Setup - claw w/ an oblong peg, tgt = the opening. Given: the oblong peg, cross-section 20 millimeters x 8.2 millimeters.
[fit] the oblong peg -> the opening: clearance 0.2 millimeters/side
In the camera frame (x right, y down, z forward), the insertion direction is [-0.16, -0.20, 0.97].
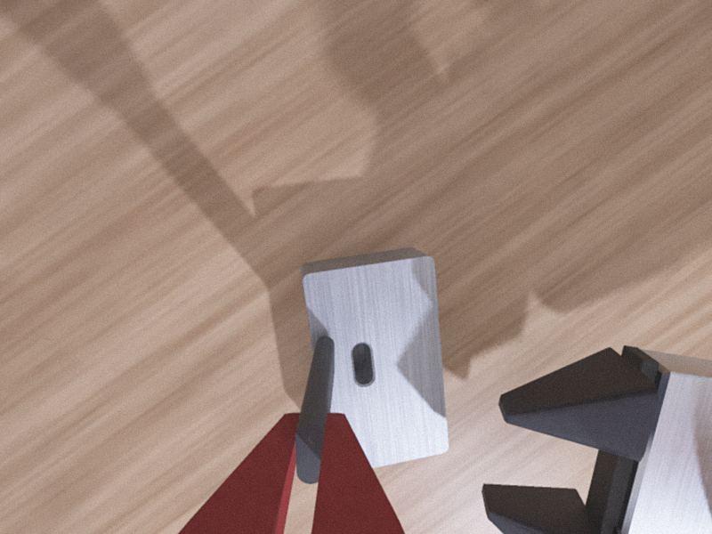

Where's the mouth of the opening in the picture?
(363, 364)

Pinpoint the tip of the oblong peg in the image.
(325, 357)

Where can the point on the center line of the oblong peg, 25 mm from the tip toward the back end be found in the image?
(320, 385)

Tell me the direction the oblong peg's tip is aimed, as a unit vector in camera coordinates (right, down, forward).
[0.00, -0.22, 0.97]

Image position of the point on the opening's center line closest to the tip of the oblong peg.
(364, 366)

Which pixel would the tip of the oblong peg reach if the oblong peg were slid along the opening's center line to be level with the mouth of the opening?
(324, 355)

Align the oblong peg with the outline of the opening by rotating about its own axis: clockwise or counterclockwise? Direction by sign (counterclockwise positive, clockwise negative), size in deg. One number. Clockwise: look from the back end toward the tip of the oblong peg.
6

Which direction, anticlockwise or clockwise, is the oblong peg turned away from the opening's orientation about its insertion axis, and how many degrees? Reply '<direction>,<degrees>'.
clockwise,6

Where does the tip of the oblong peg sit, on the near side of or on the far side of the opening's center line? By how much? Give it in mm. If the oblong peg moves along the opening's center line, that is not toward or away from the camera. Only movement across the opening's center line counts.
10.6 mm to the near side

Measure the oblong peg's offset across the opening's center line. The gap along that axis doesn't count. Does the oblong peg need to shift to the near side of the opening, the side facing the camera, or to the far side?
far

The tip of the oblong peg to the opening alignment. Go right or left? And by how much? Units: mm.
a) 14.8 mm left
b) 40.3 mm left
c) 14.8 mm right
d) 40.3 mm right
c

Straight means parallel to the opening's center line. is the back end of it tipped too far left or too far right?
left

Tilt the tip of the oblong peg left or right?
Left

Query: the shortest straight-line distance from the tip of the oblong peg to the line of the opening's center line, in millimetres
18.2
